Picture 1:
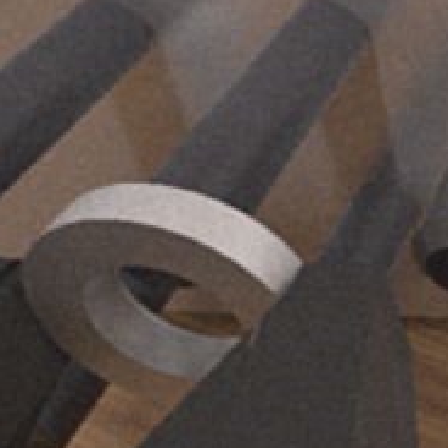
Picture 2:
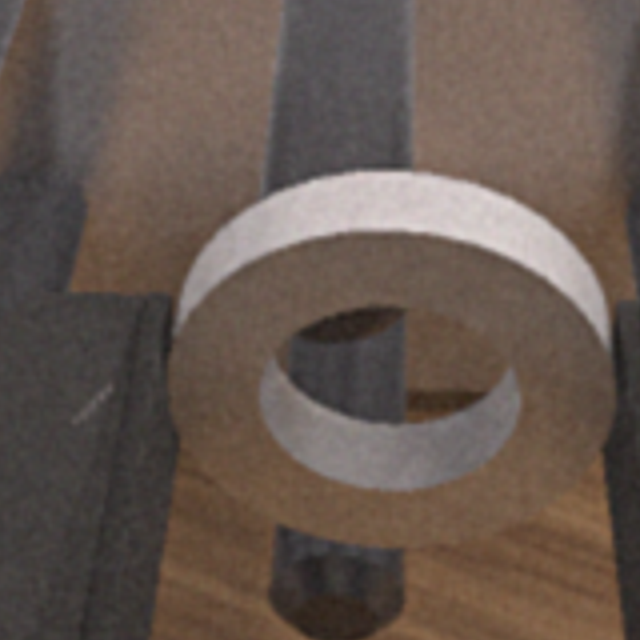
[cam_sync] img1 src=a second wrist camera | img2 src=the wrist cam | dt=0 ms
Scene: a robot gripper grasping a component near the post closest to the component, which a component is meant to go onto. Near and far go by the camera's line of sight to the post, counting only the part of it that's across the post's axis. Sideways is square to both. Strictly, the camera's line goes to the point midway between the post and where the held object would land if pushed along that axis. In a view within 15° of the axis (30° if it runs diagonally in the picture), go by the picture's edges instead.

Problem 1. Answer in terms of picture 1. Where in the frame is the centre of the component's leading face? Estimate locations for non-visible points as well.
(195, 285)
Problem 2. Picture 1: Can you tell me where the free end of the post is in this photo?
(152, 265)
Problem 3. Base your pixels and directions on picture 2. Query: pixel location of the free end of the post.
(330, 306)
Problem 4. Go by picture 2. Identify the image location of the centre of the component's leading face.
(391, 338)
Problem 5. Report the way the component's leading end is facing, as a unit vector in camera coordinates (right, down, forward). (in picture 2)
[0.07, -0.64, 0.77]
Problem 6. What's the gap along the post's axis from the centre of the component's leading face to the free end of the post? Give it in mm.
0.4 mm
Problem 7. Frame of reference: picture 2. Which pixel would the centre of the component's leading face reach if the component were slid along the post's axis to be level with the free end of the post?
(392, 333)
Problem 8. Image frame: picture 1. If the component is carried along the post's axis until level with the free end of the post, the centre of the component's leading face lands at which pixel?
(197, 282)
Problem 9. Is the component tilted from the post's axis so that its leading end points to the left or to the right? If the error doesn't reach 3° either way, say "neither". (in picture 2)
neither
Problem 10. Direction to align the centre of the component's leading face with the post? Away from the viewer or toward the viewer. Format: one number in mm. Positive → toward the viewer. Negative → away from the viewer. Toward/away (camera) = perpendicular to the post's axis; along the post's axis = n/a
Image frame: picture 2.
1.8
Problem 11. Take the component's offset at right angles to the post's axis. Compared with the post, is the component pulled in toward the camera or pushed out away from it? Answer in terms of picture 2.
Pushed out
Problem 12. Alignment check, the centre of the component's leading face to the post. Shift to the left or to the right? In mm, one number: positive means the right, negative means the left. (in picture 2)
-3.2
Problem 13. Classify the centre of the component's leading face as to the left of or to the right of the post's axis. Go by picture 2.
right
